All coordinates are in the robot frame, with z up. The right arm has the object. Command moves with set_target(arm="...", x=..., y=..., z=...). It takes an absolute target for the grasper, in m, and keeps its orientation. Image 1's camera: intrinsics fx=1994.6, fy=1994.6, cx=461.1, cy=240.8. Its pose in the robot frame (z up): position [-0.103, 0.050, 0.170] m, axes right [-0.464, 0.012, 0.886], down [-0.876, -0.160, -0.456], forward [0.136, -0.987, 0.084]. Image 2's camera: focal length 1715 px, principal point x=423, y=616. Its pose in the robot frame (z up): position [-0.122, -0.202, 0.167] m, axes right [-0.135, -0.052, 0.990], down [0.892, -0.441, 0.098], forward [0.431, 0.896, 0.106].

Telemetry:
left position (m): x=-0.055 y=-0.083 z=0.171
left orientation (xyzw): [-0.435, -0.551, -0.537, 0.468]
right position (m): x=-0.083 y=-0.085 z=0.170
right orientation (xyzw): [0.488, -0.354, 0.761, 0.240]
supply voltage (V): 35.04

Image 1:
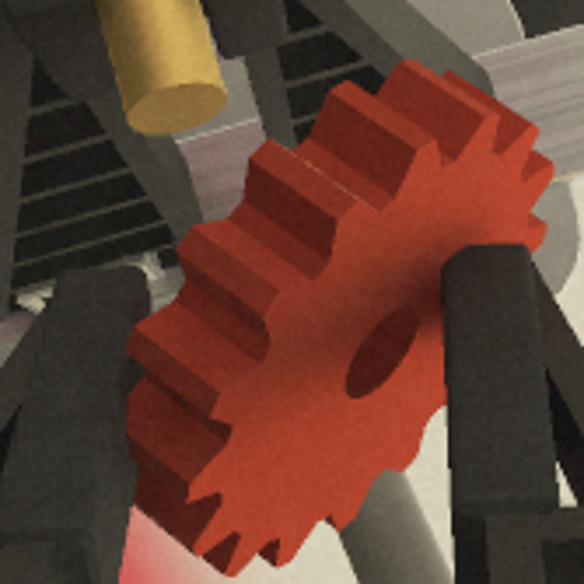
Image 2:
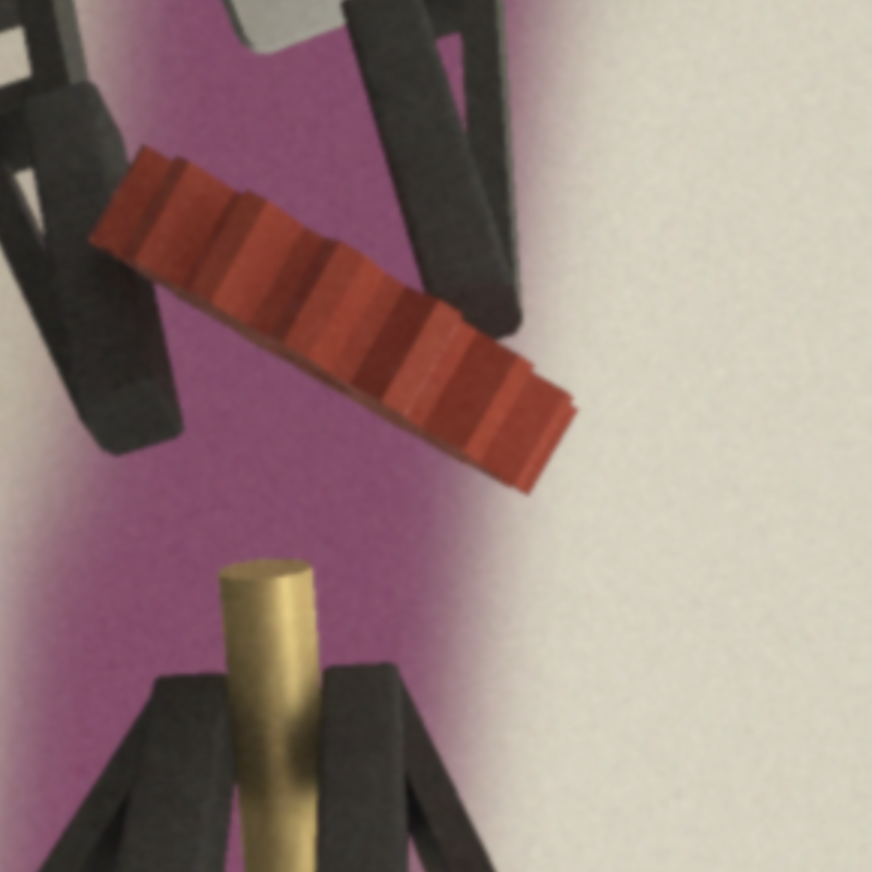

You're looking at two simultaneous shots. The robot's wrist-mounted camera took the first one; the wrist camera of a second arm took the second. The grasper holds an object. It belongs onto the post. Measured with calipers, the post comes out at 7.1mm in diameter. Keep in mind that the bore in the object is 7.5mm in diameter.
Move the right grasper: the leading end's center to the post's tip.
set_target(arm="right", x=-0.067, y=-0.086, z=0.168)
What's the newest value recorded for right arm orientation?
[0.488, -0.354, 0.761, 0.240]
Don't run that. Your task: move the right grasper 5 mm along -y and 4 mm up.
set_target(arm="right", x=-0.083, y=-0.090, z=0.174)
